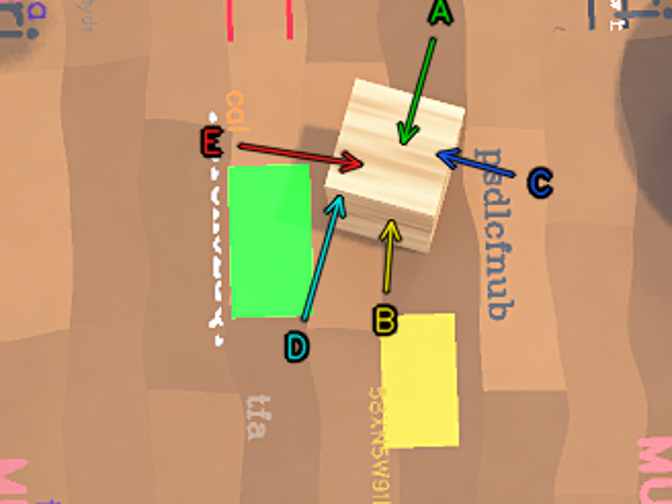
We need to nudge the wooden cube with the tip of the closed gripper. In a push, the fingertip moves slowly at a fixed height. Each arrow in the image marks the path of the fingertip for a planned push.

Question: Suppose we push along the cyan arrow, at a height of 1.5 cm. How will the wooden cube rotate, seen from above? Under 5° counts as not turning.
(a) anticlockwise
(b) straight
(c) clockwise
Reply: c
